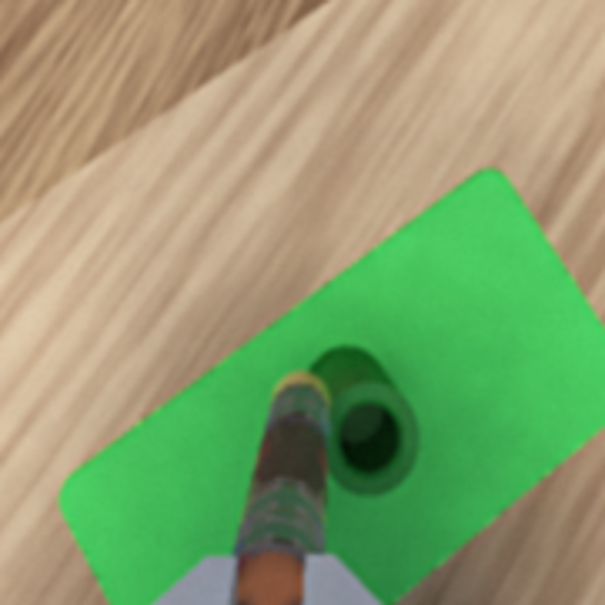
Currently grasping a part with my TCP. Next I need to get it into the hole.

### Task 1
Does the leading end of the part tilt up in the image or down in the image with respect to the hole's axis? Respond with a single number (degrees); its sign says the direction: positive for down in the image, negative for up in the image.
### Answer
1
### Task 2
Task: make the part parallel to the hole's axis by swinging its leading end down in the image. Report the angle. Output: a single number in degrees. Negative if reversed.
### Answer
-1
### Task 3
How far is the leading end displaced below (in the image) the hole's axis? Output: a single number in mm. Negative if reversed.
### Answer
-8.8
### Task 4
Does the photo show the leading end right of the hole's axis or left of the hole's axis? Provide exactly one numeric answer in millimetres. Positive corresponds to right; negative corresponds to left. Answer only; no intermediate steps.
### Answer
-15.2
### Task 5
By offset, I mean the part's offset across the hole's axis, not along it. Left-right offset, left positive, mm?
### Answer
15.2 mm
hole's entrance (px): (370, 438)
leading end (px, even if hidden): (300, 403)
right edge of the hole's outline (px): (400, 438)
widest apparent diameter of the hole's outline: 70 px
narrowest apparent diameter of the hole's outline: 61 px
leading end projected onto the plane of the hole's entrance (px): (296, 392)
